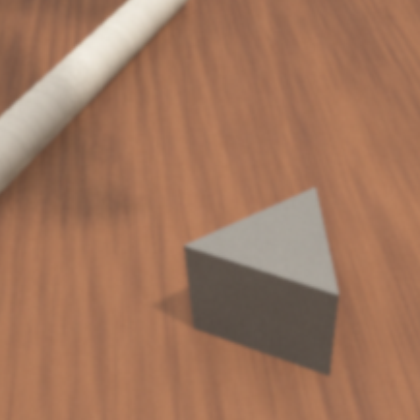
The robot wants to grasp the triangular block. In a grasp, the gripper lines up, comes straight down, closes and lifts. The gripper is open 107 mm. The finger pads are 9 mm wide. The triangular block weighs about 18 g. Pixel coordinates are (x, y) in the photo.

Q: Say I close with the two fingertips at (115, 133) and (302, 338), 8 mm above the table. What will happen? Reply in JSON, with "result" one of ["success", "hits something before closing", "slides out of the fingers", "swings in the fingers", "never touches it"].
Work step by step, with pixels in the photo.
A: Way in: a finger hits the triangular block at (322, 271).
Answer: {"result": "hits something before closing"}
